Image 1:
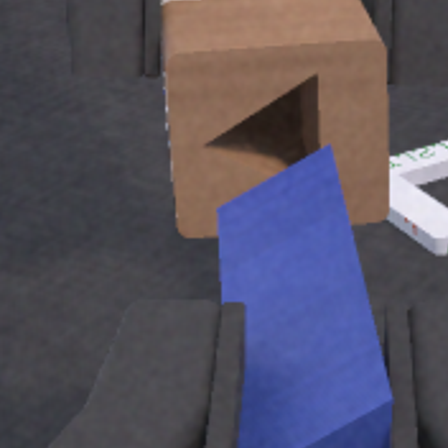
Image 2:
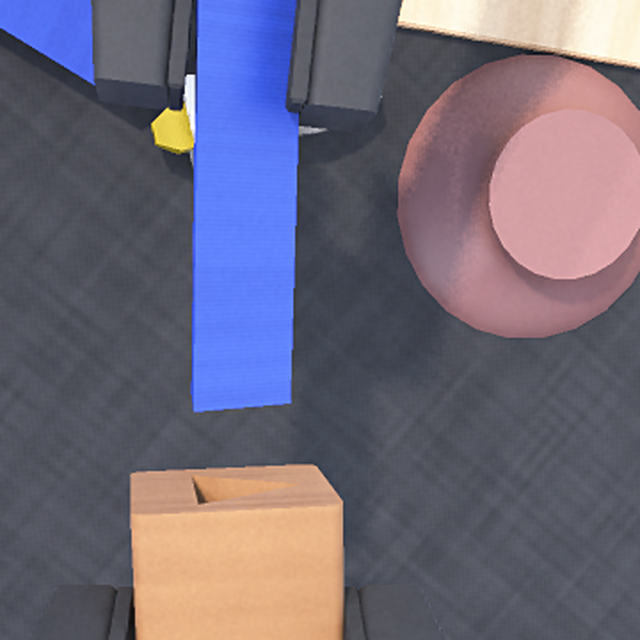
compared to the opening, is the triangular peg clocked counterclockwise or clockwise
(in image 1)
clockwise
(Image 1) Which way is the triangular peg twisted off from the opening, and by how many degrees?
Clockwise, 2°
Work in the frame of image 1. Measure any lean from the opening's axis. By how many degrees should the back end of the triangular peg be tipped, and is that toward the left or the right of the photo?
2°, toward the right.
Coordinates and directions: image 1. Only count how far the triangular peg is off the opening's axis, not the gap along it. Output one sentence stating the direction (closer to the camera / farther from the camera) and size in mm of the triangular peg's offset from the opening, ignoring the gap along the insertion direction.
The triangular peg is 4.3 mm farther from the camera.
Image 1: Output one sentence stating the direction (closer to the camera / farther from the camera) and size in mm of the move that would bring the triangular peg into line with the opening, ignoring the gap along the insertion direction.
Move it 4.3 mm closer to the camera.
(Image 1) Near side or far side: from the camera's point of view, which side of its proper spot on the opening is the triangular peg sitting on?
Far side
